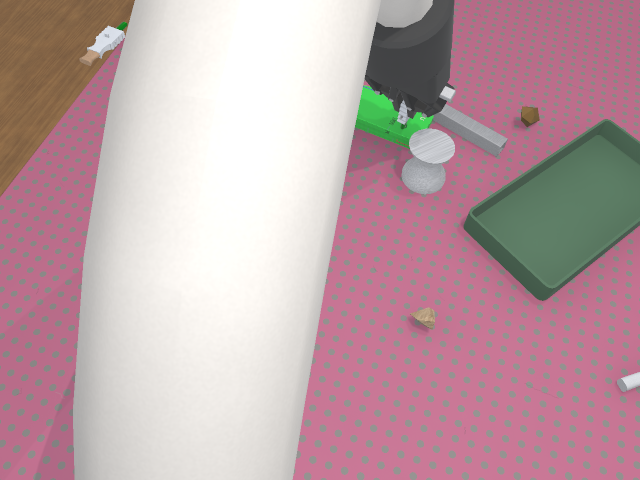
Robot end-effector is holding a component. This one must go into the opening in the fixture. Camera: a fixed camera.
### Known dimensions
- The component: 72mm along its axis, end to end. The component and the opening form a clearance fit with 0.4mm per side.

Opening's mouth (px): (404, 125)
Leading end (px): (402, 127)
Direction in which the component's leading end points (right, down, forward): [-0.05, 0.51, 0.86]
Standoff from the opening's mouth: 0 mm
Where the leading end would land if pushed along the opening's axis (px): (402, 127)
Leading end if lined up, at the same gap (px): (404, 125)

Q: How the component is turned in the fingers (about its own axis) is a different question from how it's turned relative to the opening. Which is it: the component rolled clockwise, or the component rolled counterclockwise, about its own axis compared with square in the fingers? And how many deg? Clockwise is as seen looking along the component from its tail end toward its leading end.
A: Hard to tell from this view: probably between 5° clockwise and 37° counterclockwise. I'd look again from closer, or from another side.

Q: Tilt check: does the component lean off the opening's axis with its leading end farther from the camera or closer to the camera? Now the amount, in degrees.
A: 2° farther

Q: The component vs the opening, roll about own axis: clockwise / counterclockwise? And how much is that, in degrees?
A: Hard to tell from this view: probably between 23° clockwise and 19° counterclockwise. I'd look again from closer, or from another side.

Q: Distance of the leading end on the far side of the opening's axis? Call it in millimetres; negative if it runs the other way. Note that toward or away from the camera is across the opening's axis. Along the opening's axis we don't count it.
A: -3

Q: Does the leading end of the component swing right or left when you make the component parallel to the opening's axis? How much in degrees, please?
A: 1° right
